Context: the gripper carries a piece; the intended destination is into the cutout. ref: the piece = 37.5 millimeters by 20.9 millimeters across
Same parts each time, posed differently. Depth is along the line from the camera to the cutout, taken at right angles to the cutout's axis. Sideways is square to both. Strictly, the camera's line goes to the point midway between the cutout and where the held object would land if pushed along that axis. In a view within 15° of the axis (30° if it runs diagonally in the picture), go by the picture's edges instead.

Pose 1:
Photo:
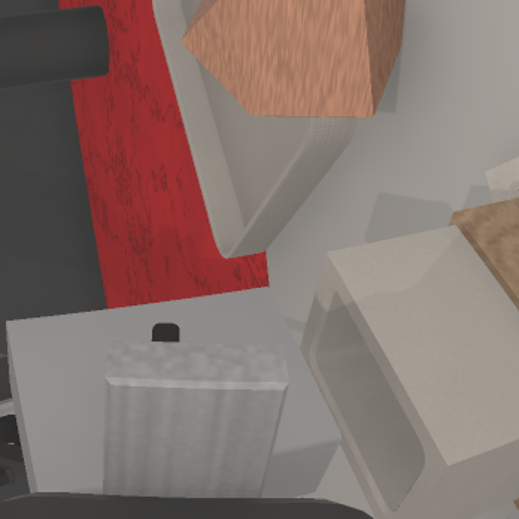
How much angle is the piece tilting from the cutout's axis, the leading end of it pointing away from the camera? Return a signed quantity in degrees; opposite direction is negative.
2
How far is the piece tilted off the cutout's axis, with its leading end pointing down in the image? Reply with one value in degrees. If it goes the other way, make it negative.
2
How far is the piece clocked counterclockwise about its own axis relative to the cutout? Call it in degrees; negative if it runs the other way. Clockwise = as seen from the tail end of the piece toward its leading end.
1
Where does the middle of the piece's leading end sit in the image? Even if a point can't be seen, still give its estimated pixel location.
(290, 388)
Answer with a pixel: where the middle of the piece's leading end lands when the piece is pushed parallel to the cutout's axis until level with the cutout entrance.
(344, 374)
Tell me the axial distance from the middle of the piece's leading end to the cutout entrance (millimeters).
12 mm

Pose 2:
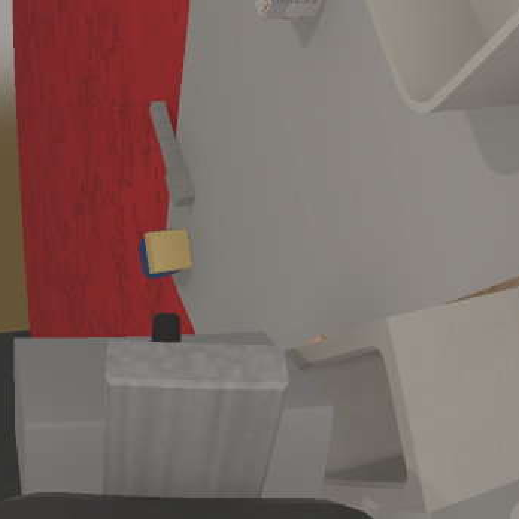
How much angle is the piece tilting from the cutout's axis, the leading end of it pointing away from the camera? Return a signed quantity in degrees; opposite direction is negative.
0
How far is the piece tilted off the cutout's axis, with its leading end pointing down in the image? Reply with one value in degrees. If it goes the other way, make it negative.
7
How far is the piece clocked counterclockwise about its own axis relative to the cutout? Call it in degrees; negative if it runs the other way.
-29
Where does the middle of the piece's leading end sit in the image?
(288, 412)
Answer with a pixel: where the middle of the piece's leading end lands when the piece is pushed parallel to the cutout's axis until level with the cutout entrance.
(327, 403)
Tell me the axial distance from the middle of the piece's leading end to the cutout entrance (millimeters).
8 mm

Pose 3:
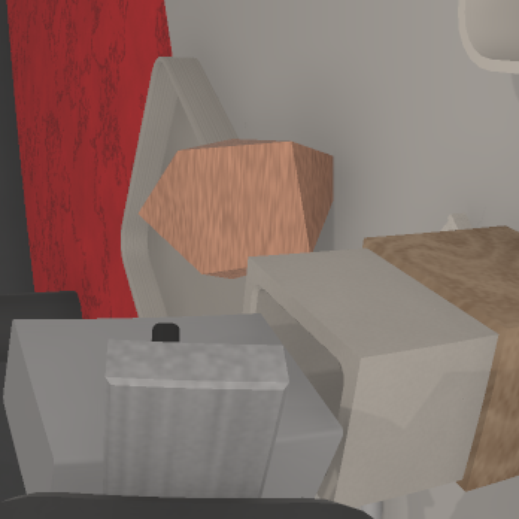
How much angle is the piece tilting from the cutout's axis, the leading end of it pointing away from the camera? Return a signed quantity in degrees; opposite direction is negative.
5
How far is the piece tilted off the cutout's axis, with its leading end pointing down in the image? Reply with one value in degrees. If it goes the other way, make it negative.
2
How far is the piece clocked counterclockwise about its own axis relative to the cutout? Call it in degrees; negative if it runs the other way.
-11
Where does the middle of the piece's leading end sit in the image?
(283, 406)
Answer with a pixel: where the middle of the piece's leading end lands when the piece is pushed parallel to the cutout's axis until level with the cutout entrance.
(298, 404)
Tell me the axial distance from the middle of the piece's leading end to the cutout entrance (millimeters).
3 mm

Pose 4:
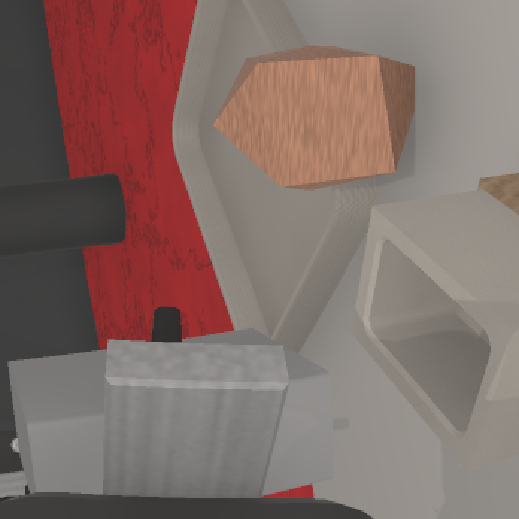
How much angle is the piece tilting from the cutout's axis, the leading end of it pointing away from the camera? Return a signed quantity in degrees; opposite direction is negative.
0
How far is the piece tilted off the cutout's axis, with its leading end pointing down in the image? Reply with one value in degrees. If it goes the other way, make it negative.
0
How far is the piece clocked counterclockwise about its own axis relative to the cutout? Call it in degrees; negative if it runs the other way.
22
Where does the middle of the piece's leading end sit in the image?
(288, 397)
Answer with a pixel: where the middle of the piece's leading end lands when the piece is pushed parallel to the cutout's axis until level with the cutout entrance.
(412, 369)
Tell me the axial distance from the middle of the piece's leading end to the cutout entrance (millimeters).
29 mm

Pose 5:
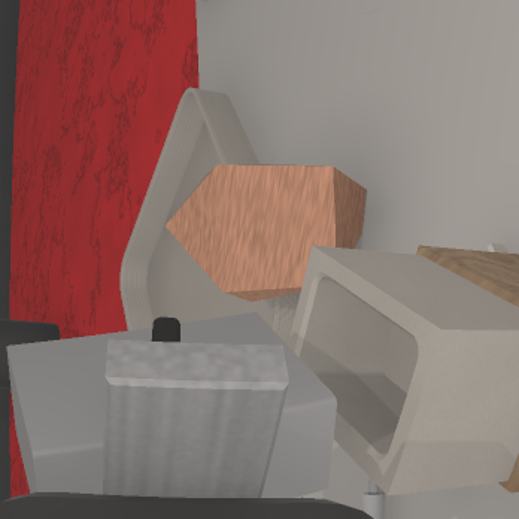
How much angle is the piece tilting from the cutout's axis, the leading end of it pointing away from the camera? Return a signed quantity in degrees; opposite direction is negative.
-6
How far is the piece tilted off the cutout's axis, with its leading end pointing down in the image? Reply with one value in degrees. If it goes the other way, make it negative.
-12
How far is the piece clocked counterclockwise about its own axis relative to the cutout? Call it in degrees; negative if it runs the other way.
-3
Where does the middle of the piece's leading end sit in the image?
(288, 395)
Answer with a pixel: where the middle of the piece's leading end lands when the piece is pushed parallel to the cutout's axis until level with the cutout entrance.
(347, 395)
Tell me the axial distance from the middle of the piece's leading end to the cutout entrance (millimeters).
13 mm

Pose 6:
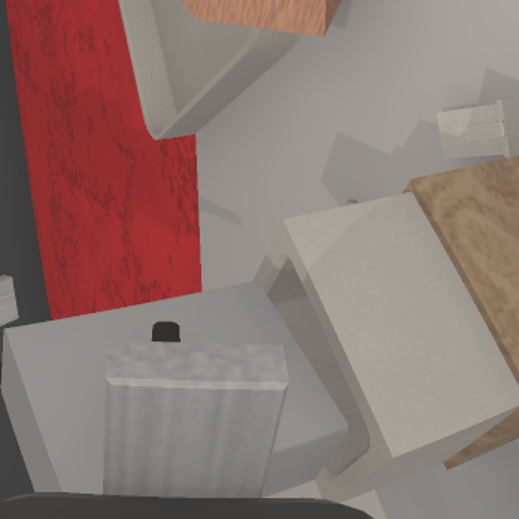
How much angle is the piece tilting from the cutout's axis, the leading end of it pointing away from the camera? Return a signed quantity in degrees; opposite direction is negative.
6
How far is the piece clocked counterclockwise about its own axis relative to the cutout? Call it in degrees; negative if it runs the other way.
11
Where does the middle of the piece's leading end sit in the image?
(284, 380)
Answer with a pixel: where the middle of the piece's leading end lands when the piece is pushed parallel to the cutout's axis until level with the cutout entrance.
(303, 374)
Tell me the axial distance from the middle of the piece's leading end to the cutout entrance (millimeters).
4 mm
